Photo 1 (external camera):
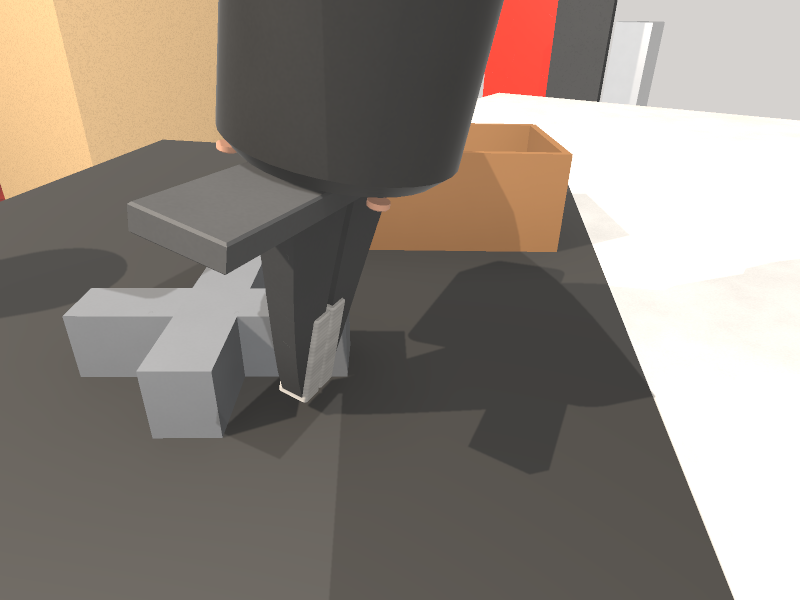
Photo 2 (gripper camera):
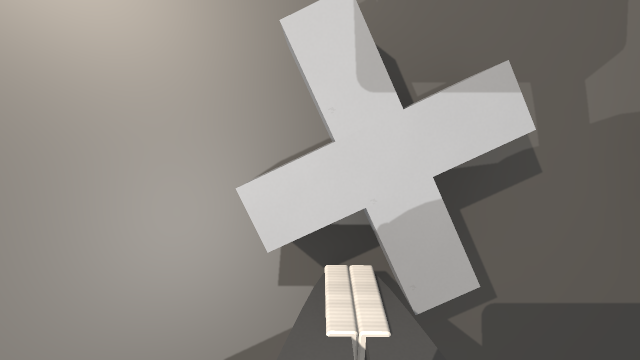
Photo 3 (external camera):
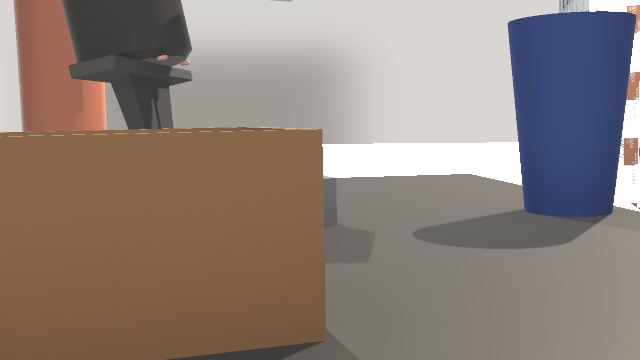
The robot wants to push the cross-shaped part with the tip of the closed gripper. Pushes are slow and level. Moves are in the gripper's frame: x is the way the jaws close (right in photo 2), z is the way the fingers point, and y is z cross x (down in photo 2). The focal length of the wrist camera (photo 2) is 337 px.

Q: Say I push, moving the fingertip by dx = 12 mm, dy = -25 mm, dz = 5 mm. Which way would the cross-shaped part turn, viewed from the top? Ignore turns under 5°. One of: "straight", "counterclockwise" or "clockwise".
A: counterclockwise

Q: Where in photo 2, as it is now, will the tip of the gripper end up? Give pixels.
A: (387, 201)

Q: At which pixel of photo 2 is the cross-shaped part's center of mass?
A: (377, 157)

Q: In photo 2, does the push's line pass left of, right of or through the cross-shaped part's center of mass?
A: Right of it
